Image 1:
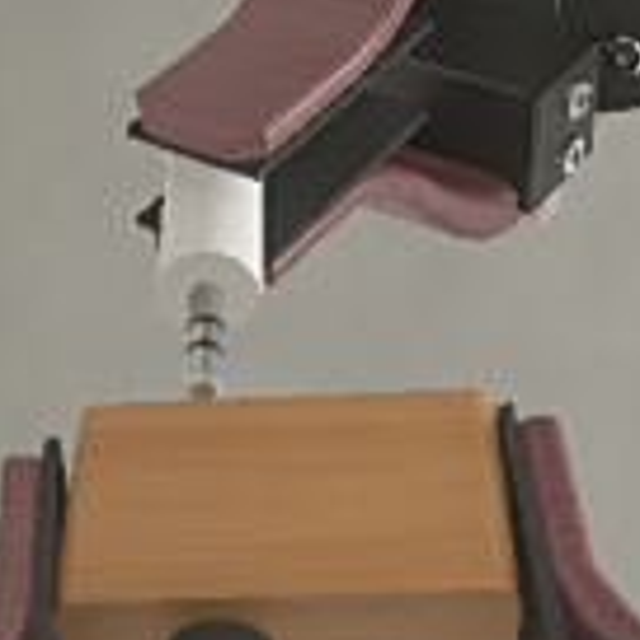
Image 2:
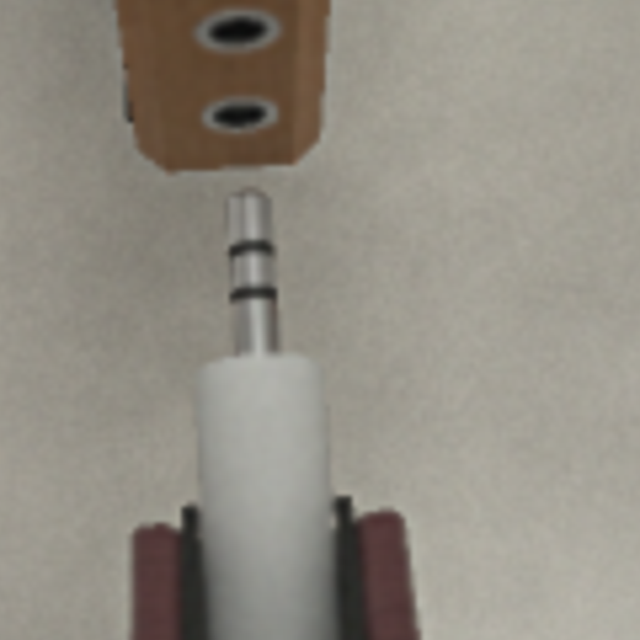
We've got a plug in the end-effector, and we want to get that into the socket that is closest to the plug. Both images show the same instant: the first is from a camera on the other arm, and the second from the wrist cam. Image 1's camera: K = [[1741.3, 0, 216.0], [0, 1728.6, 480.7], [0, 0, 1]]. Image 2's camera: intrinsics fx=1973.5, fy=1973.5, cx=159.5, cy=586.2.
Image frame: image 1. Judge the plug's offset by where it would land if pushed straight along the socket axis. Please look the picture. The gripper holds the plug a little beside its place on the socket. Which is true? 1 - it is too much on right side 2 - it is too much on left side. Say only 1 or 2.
2
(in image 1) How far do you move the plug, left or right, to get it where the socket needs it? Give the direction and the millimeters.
2.4 mm right
